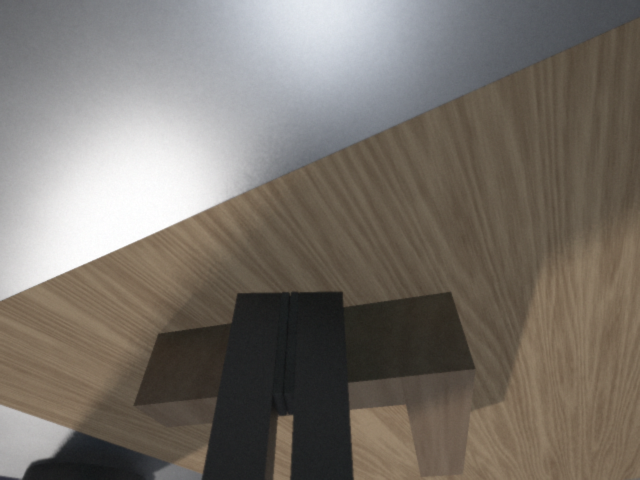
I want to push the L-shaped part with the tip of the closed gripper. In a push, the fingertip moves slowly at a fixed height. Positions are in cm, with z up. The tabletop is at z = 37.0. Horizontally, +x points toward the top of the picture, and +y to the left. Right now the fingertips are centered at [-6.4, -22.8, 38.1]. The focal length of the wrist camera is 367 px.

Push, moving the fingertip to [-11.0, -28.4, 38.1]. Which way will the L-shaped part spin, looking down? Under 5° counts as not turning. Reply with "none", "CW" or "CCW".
CW

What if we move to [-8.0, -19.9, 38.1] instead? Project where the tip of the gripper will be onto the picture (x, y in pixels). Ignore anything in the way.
[204, 332]

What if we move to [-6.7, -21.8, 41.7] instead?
[240, 439]

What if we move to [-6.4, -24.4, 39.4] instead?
[346, 342]

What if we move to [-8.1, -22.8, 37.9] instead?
[294, 328]

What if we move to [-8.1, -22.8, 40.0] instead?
[291, 390]
